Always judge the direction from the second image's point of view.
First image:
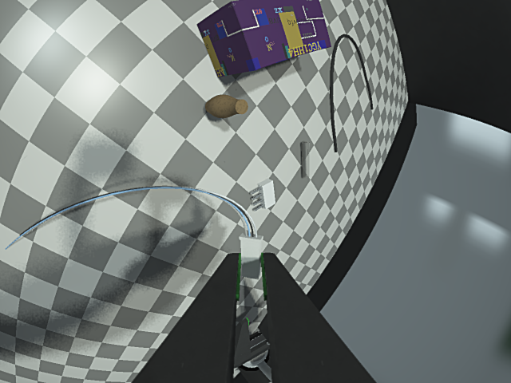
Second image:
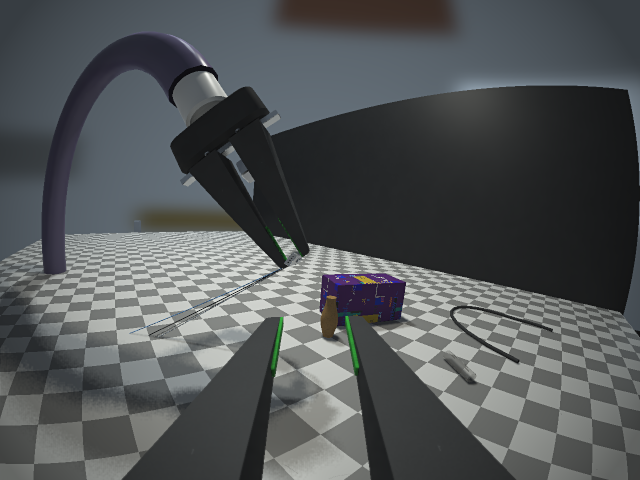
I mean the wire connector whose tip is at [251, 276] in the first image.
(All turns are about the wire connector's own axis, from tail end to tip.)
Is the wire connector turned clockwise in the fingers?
No
